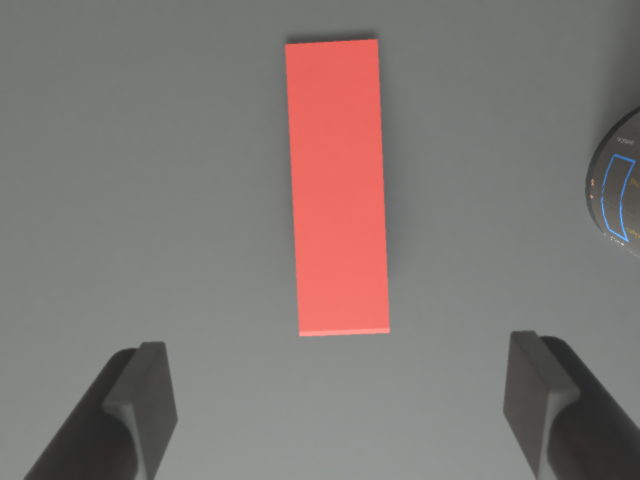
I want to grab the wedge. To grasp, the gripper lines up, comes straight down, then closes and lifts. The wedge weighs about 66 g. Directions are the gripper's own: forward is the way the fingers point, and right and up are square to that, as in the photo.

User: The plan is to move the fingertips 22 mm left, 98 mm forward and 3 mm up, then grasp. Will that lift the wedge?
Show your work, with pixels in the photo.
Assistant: Open fingertips: (186, 231) and (369, 224)
Their height above the table: 15 mm
Way in: a finger hits the wedge at (384, 259).
Answer: No

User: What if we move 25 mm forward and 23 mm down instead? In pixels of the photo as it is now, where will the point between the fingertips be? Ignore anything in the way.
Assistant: (338, 394)

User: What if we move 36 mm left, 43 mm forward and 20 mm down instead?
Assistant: (221, 355)

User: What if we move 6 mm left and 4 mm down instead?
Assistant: (313, 393)

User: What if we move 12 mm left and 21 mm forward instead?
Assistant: (291, 331)

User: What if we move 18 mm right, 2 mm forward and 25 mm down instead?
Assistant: (416, 456)

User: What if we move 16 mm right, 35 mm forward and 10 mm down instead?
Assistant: (391, 332)
